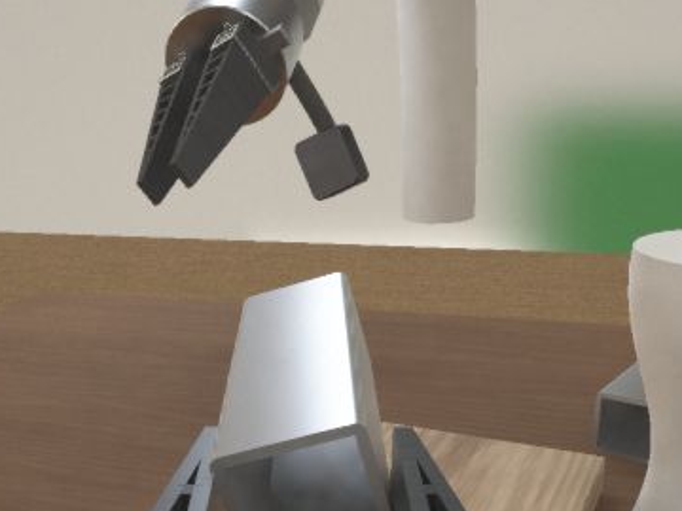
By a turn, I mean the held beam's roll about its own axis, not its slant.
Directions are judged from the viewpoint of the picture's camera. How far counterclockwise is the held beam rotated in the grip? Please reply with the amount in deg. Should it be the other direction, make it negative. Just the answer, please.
16
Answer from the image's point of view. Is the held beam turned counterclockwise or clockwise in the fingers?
Counterclockwise
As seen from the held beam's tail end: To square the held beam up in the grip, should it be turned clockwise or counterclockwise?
Clockwise
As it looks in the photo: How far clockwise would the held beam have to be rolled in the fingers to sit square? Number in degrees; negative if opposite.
16
